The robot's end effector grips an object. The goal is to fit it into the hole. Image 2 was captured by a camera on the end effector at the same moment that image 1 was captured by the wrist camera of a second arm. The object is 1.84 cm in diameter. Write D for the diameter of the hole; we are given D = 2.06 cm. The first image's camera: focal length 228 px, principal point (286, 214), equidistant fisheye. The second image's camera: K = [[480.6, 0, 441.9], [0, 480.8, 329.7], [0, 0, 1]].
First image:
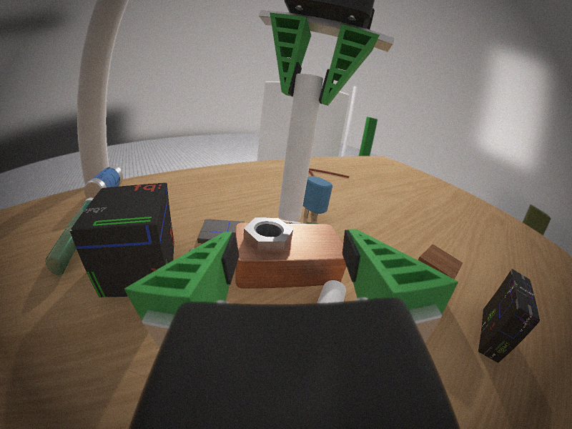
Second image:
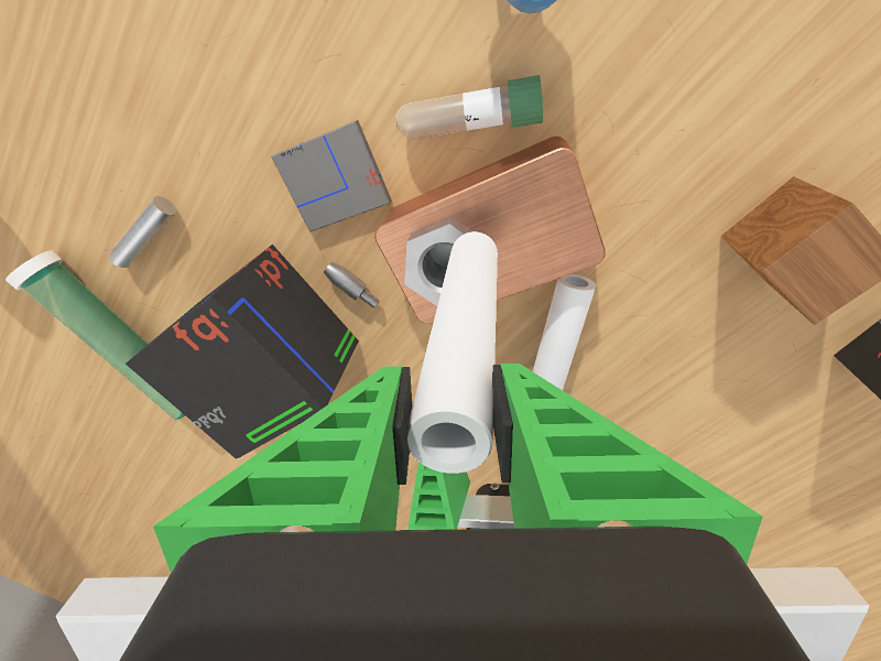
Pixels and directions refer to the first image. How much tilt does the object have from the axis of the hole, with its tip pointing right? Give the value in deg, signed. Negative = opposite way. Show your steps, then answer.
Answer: Tip at (289, 215)
50 mm back along its center line: (298, 154)
If it were straight, that would be at (298, 154)
The difference has a component of 0.0 px left
At about 1.39 px/mm, that's 0.0 / 1.39 = 0.0 mm
Its rear end leans asin(0.0 / 50) = 0° that way
So: 0

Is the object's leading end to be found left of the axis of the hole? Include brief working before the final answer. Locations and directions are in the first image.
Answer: Tip at (289, 215), hole at (269, 228)
Gap along the axis ≈ 9.8 mm
Pushed straight in, it lands at (287, 225)
Its miss has a component of 18.3 px right
Scale that way ≈ 1.24 px/mm
Offset = 18.3 / 1.24 = 14.8 mm
So: No

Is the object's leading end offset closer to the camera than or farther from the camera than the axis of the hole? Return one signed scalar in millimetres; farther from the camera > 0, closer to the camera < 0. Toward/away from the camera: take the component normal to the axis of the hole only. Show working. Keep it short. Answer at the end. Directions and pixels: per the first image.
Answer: The first image: tip at (289, 215), hole at (269, 228)
The second image: tip at (474, 254), hole at (445, 268)
Let g be the gap along the axis, d the offset away from the first image's camera, and s the offset to the right in the first image
s ≈ 14.8 mm
In the first image it looks 12.2 mm out along the axis: 0.85 g + 0.53 d - 0.03 s = 12.2
In the second image it looks -8.5 mm out along the axis: 0.41 g - 0.82 d - 0.4 s = -8.5
Solving: g = 9.8 mm, d = 8.1 mm
So: 8.1

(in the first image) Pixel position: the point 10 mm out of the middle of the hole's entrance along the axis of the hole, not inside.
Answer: (270, 217)

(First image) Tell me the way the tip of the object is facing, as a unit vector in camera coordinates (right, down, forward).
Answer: [-0.12, 0.88, 0.46]

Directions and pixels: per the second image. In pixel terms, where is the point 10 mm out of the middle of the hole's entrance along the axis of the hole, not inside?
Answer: (442, 278)

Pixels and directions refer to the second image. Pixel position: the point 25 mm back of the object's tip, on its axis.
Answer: (470, 280)

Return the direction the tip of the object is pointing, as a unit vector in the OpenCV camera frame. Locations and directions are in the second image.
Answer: [0.11, -0.51, 0.86]

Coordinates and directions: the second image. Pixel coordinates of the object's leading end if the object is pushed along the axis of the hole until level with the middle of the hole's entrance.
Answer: (475, 245)
